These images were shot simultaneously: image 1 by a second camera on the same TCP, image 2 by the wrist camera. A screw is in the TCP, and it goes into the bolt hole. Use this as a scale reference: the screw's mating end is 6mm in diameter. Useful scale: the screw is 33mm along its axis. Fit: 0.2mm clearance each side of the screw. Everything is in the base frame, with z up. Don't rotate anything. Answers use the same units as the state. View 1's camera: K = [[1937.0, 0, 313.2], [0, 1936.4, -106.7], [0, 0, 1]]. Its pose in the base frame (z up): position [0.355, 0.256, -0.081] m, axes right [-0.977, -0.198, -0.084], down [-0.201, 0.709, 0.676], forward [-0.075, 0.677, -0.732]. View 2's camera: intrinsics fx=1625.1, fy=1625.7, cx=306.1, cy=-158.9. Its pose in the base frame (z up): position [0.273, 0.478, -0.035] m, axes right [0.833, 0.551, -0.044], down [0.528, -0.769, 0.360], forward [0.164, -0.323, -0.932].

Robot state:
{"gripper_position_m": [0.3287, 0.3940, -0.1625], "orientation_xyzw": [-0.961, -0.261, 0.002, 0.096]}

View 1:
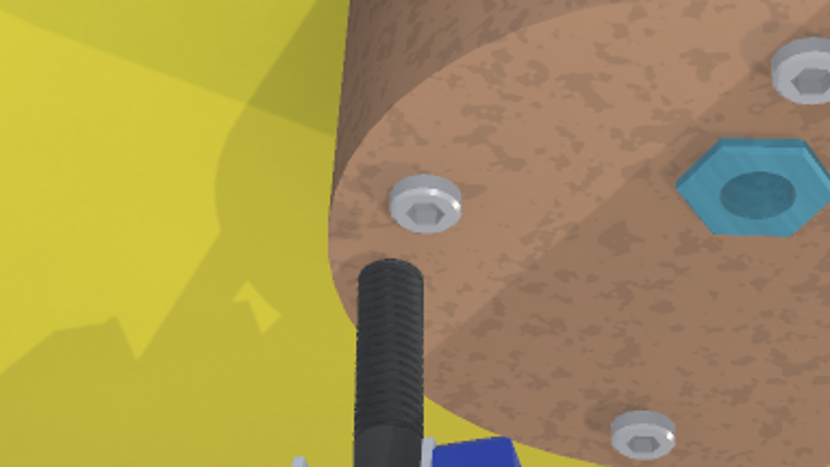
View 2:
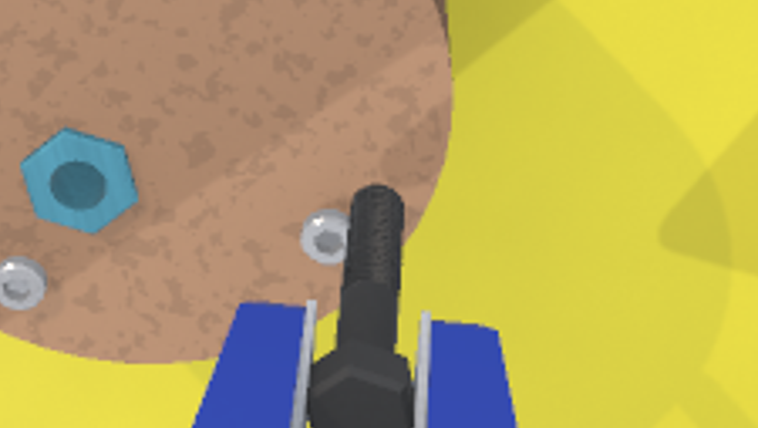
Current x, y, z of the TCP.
[0.3287, 0.3940, -0.1625]

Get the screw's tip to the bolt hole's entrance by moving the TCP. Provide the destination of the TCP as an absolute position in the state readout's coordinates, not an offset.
[0.3012, 0.3760, -0.1646]
